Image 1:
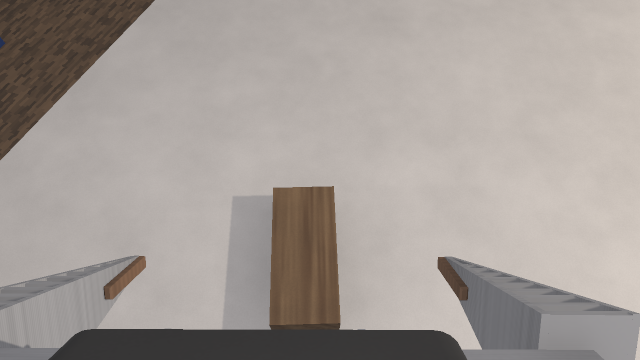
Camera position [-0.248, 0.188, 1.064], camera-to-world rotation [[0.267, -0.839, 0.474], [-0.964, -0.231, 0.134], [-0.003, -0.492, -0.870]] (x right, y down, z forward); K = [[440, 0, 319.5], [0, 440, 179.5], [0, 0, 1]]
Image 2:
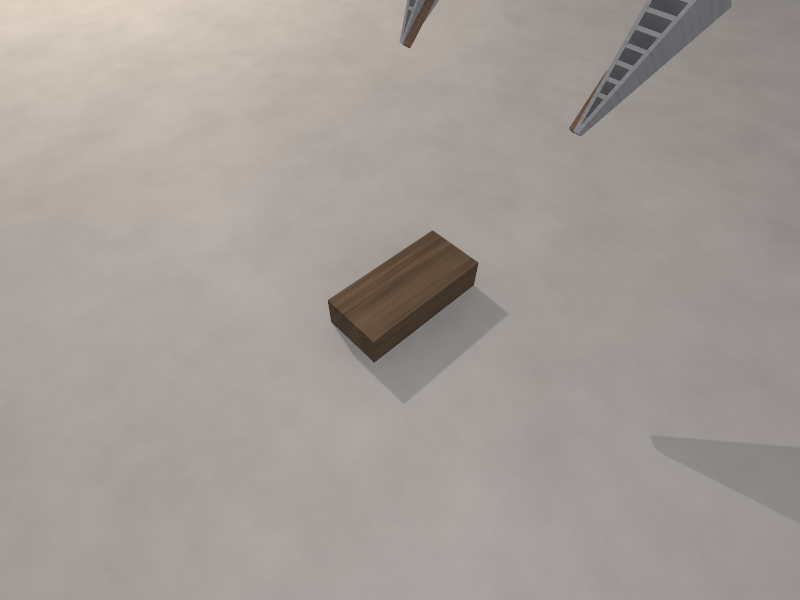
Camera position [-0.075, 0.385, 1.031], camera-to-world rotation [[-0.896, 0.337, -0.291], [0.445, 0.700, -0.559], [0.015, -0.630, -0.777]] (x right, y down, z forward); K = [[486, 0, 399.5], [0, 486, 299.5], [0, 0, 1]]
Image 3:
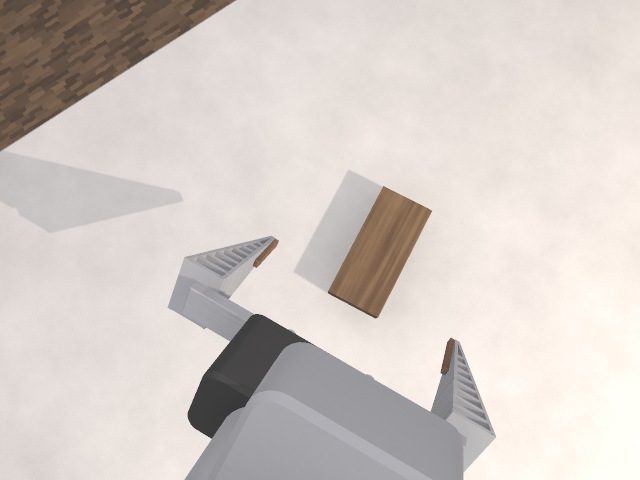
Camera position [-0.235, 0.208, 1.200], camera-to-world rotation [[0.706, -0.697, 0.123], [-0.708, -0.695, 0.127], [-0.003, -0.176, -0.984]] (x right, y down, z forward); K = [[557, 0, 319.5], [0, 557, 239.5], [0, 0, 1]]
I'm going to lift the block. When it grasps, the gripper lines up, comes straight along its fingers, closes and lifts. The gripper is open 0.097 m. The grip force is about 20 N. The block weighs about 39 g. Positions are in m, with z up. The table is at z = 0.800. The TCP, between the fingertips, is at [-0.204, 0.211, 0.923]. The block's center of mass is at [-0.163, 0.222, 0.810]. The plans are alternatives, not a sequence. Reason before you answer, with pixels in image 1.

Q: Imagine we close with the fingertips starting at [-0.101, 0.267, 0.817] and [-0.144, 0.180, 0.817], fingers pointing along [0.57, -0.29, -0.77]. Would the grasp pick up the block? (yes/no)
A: Open fingertips: [266, 150] and [380, 241]
Their height above the table: 0.017 m
Way in: clear.
The fingers overlap it by 0.006 m from their tips.
They meet a corner or a slope.
That's too steep for friction to hold.
Answer: no

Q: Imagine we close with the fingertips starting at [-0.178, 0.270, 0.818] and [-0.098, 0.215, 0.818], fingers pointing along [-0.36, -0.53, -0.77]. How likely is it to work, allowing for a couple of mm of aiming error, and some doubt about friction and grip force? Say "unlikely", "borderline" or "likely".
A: Open fingertips: [218, 254] and [342, 163]
Their height above the table: 0.018 m
Way in: clear.
The fingers overlap it by 0.005 m from their tips.
They meet a corner or a slope.
That's too steep for friction to hold.
Answer: unlikely
